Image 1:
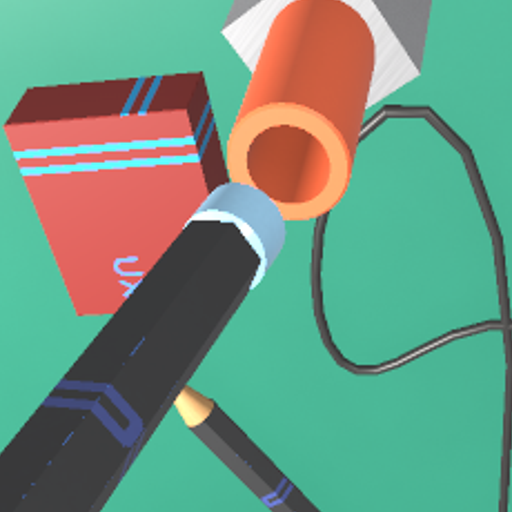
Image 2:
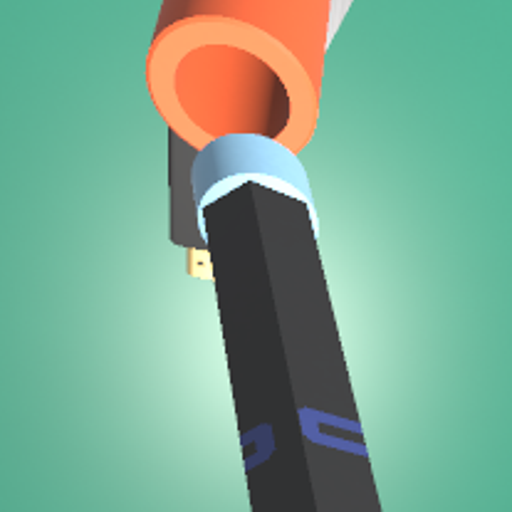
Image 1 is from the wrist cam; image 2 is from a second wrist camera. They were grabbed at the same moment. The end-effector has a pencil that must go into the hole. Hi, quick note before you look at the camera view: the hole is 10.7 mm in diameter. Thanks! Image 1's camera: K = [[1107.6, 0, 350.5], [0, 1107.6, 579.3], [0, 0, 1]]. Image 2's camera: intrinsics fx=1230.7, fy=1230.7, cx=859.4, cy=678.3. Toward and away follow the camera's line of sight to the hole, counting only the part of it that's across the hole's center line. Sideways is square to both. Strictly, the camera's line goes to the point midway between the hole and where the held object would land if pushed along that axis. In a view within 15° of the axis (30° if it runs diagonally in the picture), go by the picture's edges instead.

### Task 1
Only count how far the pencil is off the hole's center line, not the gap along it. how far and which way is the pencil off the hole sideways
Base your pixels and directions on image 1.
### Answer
2.8 mm left
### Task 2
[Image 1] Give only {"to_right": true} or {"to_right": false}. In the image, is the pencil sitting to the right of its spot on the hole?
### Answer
{"to_right": false}
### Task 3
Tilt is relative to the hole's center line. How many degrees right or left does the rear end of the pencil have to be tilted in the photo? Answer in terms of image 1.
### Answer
11° right.
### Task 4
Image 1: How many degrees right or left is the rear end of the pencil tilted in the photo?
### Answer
11° left.
